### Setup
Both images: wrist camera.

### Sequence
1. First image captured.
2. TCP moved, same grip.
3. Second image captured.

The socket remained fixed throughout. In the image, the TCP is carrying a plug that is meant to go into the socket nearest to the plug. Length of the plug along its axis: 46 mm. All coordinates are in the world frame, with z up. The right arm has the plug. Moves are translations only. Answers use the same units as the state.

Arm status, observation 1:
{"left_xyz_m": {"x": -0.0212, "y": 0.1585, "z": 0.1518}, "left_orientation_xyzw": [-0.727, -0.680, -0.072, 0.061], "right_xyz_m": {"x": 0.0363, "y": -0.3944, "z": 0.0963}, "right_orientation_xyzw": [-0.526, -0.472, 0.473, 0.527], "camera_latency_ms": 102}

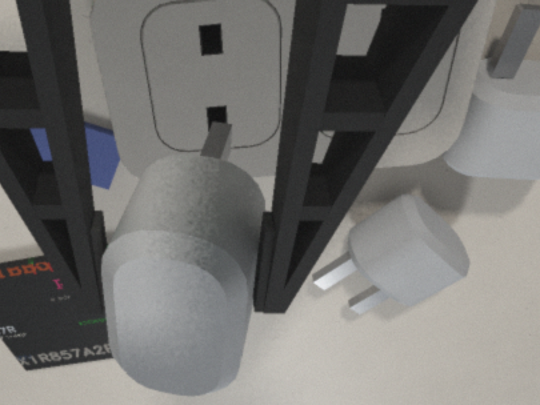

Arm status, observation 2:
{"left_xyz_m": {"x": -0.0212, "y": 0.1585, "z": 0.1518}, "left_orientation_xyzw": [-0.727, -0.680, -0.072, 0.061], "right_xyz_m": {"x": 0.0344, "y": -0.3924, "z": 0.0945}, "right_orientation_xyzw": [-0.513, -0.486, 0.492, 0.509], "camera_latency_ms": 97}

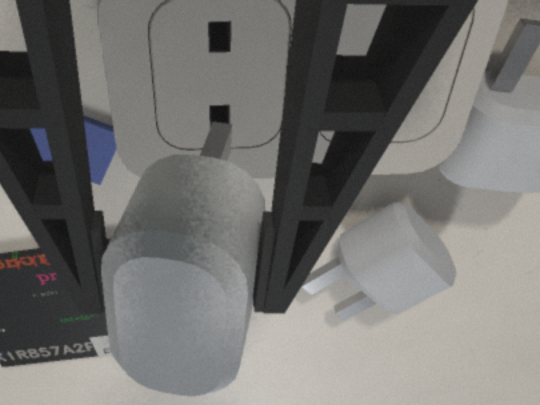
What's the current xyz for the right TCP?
{"x": 0.0344, "y": -0.3924, "z": 0.0945}
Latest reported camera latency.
97 ms
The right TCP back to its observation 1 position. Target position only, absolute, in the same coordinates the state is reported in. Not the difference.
{"x": 0.0363, "y": -0.3944, "z": 0.0963}
